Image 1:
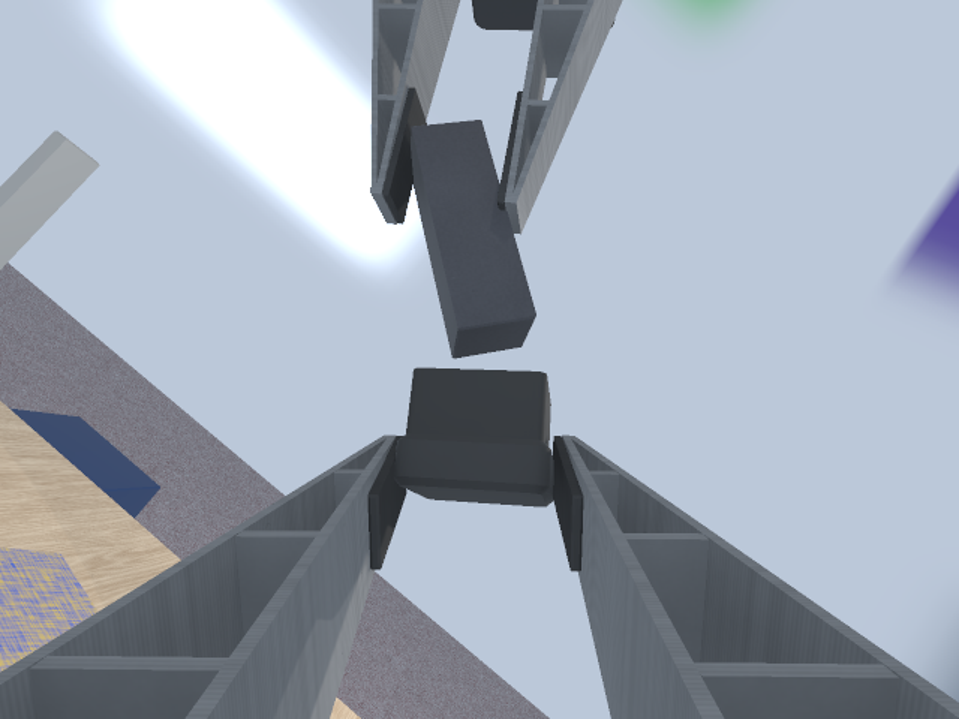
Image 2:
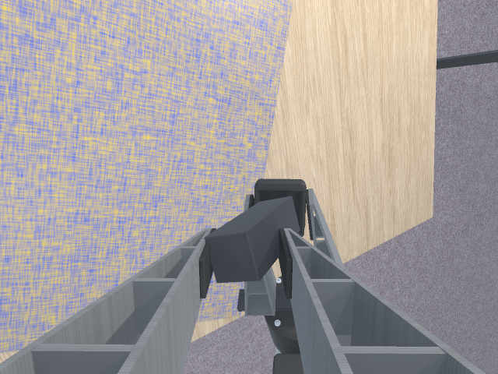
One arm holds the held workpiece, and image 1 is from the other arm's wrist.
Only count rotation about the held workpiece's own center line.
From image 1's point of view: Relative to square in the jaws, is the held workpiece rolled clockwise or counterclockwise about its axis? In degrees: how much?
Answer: 15 degrees clockwise

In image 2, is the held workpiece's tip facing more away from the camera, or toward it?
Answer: Away

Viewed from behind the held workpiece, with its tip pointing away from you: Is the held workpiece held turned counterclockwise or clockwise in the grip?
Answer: Counterclockwise

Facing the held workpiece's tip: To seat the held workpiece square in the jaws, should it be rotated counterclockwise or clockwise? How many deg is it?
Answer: 15 degrees counterclockwise

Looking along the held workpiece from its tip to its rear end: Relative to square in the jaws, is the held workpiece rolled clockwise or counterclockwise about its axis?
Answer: Clockwise
